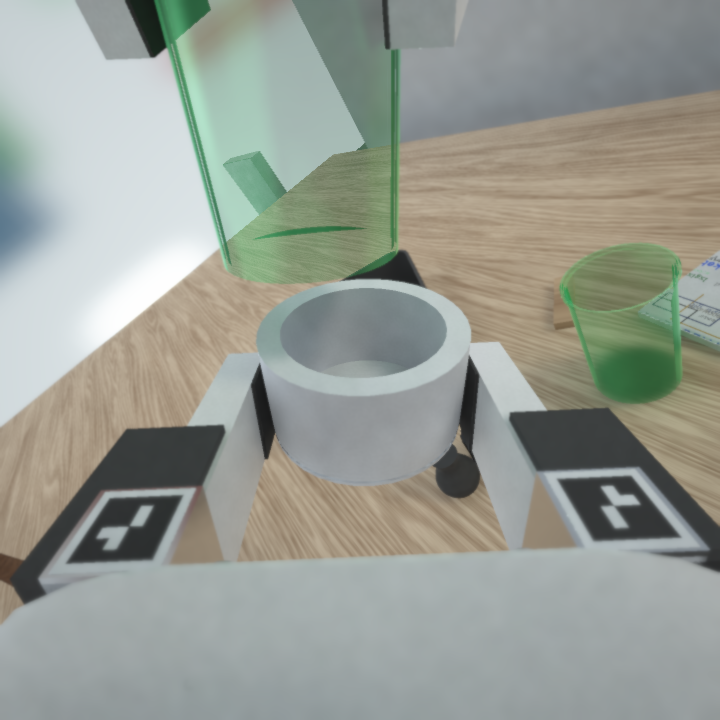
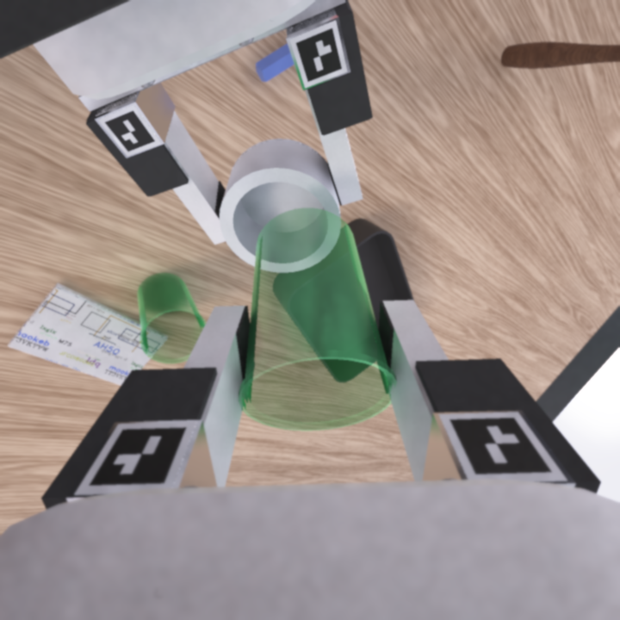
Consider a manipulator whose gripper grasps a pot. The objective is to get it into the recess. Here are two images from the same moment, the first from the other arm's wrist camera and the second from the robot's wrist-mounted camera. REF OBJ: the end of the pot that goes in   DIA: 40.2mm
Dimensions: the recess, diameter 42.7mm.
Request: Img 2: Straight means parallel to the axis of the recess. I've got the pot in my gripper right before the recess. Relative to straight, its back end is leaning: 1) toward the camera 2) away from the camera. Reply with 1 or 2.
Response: 2
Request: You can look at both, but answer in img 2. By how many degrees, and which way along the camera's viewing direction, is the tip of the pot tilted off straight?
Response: 4° toward the camera
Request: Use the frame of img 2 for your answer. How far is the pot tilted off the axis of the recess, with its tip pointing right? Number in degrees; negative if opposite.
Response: -3
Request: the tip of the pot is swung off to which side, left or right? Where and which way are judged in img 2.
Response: left
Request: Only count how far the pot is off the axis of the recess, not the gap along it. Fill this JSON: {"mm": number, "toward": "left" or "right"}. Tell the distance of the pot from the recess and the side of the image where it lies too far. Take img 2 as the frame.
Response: {"mm": 11.1, "toward": "right"}
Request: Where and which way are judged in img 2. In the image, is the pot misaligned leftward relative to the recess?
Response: No
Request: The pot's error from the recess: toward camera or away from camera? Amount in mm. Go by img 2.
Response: Toward camera, 2.6 mm.
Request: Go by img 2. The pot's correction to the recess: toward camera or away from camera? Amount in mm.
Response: Away from camera, 2.6 mm.
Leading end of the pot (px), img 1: (312, 251)
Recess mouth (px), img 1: (363, 326)
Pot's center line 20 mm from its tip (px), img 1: (300, 158)
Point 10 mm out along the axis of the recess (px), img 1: (361, 291)
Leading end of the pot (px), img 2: (305, 249)
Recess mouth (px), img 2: (280, 226)
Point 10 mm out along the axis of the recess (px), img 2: (279, 239)
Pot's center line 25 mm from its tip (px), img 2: (309, 294)
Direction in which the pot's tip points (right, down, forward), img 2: [-0.07, -0.77, 0.64]
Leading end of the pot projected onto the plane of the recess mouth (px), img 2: (305, 222)
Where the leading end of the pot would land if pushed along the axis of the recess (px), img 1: (319, 324)
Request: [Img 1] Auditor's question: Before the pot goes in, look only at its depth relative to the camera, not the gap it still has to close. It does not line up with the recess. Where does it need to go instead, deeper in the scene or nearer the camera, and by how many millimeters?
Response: Nearer the camera, 2.4 mm
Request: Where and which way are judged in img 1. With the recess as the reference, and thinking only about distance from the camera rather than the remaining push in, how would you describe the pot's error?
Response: Further from the camera than the target
